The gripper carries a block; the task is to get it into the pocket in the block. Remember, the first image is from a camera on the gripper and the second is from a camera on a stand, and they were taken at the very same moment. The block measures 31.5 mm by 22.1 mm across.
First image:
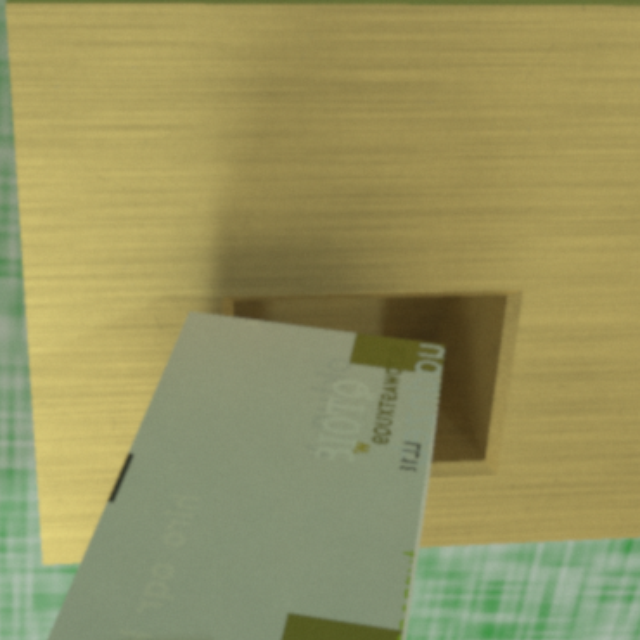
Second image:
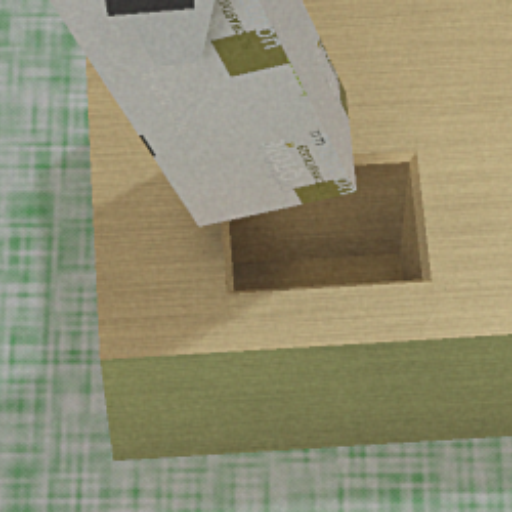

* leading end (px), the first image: (311, 400)
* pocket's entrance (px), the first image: (367, 390)
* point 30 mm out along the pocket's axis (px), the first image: (407, 531)
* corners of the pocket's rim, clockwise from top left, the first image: (234, 306), (510, 300), (487, 466), (231, 476)
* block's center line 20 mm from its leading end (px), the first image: (283, 504)
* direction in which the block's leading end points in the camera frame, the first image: [0.17, -0.54, 0.82]
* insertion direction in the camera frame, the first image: [-0.12, -0.50, 0.86]
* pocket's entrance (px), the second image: (322, 221)
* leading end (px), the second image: (272, 159)
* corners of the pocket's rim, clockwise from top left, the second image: (225, 168), (409, 157), (423, 275), (233, 286)
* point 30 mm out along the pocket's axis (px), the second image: (326, 131)
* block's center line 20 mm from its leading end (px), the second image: (242, 107)
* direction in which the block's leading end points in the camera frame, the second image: [0.28, 0.31, 0.91]
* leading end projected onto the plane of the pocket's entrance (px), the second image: (272, 194)
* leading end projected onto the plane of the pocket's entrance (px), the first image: (300, 349)

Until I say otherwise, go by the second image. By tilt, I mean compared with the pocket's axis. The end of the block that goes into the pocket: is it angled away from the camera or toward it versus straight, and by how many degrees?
Away from the camera, 5°

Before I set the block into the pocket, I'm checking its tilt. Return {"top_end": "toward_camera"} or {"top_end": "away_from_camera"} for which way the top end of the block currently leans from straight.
{"top_end": "toward_camera"}

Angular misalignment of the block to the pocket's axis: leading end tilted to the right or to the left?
right

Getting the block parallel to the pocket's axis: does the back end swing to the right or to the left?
right

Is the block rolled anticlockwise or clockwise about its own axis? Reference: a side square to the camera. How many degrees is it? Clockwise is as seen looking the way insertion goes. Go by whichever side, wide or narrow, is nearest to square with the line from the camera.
clockwise, 21 degrees

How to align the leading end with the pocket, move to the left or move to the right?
right

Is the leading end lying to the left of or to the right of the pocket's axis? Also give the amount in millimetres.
left, 10 mm

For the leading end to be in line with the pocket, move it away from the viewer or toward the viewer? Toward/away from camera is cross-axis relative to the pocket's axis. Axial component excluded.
toward

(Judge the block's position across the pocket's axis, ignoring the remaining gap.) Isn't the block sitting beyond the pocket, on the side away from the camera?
Yes

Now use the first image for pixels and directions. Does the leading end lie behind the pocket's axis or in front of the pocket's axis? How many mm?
in front, 9 mm

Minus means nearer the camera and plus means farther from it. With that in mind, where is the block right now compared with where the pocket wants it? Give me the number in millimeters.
-9 mm

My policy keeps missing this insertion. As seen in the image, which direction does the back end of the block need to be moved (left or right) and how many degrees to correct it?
Right, 17 degrees

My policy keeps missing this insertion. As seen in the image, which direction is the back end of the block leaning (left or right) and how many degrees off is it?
Left, 17 degrees
